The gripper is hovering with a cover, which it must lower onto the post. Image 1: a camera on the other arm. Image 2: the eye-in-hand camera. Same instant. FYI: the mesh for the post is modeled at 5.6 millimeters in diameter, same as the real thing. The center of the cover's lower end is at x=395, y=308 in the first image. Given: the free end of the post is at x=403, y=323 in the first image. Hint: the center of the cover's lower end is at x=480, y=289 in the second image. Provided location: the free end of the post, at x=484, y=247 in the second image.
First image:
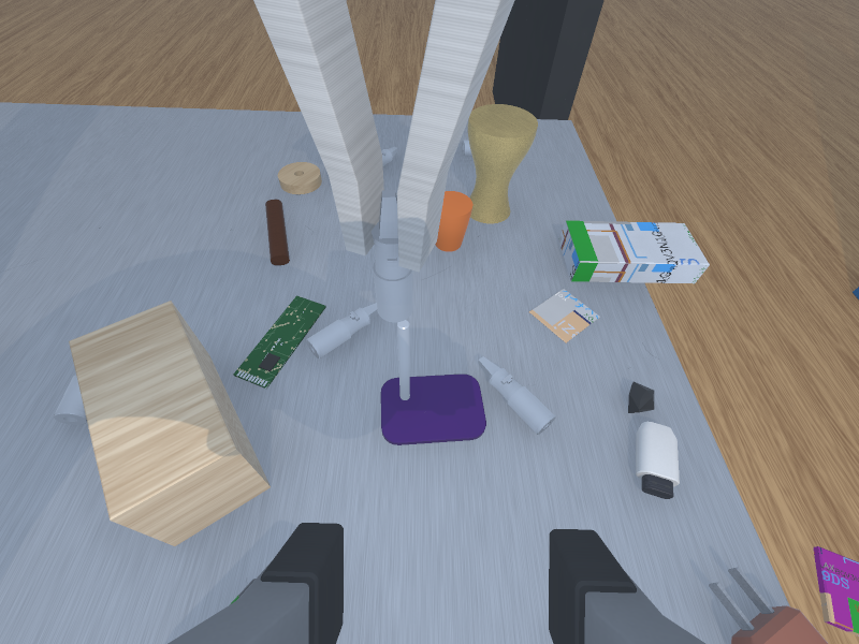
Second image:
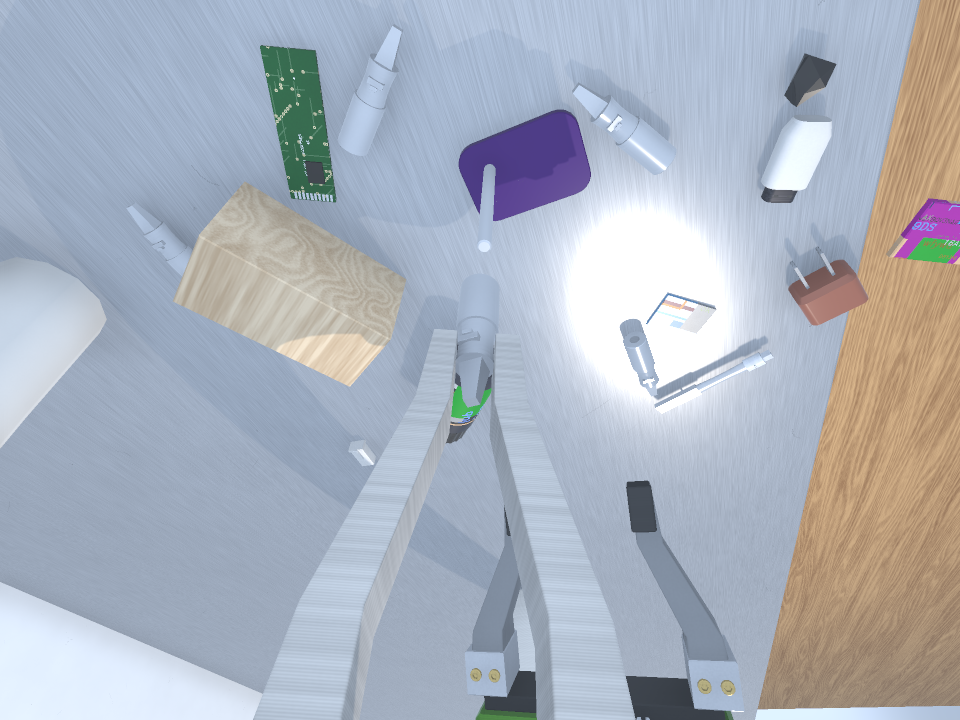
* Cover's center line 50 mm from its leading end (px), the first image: x=389, y=203
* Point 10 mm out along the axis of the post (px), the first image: x=402, y=308
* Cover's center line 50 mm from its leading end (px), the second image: x=472, y=392
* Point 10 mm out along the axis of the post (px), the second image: x=483, y=261
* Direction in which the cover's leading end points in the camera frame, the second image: [0.05, -0.70, 0.71]
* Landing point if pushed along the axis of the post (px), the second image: x=482, y=262
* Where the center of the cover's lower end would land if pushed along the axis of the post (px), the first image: x=396, y=334
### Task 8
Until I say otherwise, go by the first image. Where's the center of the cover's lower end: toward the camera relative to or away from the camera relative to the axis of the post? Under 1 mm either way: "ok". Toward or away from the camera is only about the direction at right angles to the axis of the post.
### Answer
Toward
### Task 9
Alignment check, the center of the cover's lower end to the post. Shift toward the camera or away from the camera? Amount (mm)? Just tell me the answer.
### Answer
Away, 6.1 mm
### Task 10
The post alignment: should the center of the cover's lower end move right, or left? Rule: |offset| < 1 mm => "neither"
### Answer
Right
